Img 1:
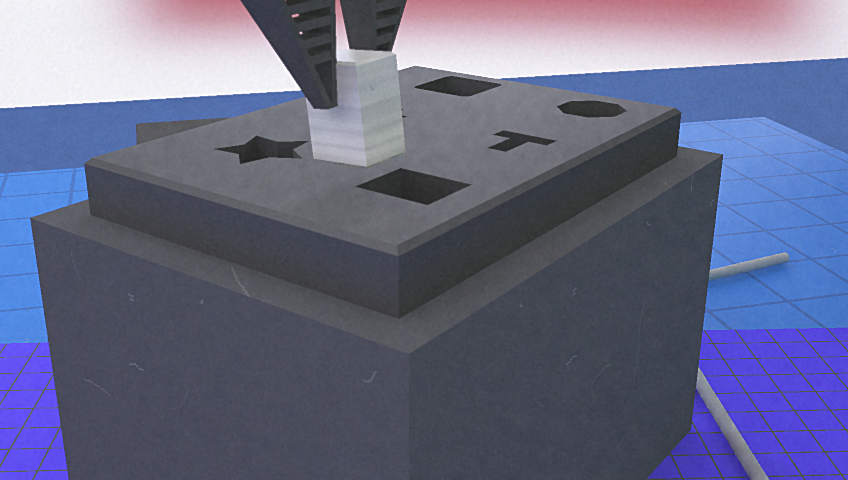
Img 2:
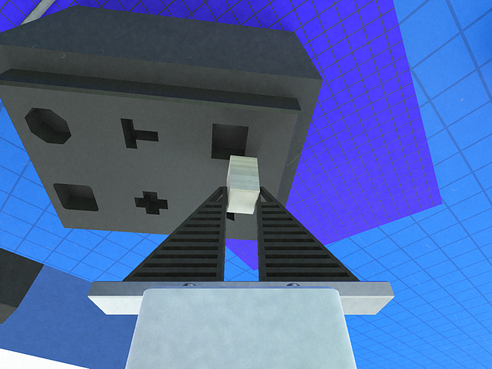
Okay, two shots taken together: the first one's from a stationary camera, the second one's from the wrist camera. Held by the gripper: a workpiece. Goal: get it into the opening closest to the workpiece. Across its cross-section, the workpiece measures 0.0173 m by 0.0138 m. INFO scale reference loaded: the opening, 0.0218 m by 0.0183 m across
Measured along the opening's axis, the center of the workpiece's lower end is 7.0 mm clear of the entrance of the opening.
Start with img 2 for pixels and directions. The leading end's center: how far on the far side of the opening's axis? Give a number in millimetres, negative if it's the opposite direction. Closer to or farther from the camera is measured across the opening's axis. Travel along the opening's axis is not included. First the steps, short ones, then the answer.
Img 2: leading end at [241, 167], opening at [229, 143]
Img 1: leading end at [359, 157], opening at [413, 185]
Let g be the gap along the axis, d the offset away from img 2's camera, and s the offset to the right in img 2
s ≈ 7.0 mm
In img 2 it looks 12.6 mm out along the axis: 0.54 g + 0.84 d - 0.04 s = 12.6
In img 1 it looks 6.6 mm out along the axis: 0.95 g + 0.18 d - 0.27 s = 6.6
Solving: g = 6.9 mm, d = 10.9 mm
Final answer: +10.9
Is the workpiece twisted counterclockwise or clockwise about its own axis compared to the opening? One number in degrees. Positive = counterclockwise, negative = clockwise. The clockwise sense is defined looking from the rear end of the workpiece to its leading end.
-3
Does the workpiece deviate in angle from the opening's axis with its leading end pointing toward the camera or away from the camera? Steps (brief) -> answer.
If it were straight, the workpiece would be seen about 37° from end-on
It's seen about 43° from end-on
Its rear end leans 43 - 37 = 6° away from the camera, so its leading end points toward the camera
Final answer: Toward
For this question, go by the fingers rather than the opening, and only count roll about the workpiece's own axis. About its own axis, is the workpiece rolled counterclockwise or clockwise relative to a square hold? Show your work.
Across its leading end, its midline runs from [230, 166] to [252, 169]
Square in the fingers, that would run from [229, 168] to [252, 167]
So it's rolled about 9° clockwise
Final answer: Clockwise
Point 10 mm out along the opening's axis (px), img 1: [413, 145]
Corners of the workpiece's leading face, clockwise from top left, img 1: [318, 161], [353, 148], [401, 154], [367, 168]
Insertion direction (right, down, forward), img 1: [0.00, 0.93, 0.37]
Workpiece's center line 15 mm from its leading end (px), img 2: [241, 188]
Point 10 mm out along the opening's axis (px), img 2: [228, 154]
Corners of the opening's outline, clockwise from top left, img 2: [212, 123], [248, 126], [243, 161], [211, 158]
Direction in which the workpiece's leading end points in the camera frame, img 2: [-0.02, -0.73, 0.69]
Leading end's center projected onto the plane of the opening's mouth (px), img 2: [241, 160]
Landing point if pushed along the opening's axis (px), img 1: [360, 185]
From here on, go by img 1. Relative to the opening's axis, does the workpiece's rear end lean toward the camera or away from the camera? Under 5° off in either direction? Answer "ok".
ok
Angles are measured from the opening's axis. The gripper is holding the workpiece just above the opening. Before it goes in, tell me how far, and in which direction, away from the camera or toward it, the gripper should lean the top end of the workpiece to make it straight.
2 degrees, toward the camera
